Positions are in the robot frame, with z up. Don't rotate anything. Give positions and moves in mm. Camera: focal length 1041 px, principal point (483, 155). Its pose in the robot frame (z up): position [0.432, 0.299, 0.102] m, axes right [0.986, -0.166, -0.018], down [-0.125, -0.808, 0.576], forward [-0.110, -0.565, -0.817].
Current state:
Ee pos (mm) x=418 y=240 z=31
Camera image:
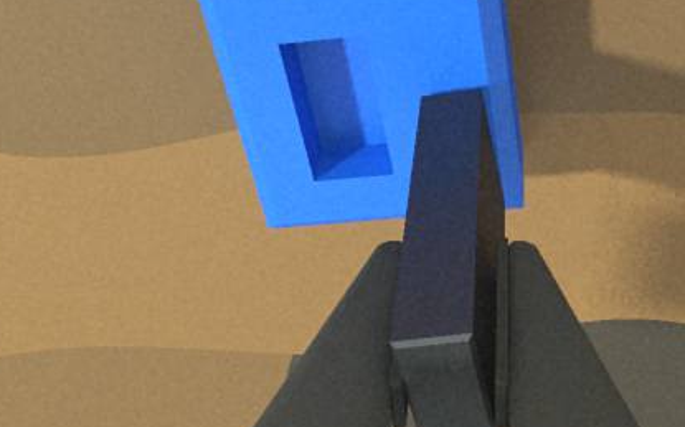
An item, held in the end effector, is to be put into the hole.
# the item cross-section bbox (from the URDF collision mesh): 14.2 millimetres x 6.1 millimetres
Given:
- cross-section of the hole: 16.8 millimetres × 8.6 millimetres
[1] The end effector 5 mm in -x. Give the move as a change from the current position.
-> x=-5 y=0 z=0
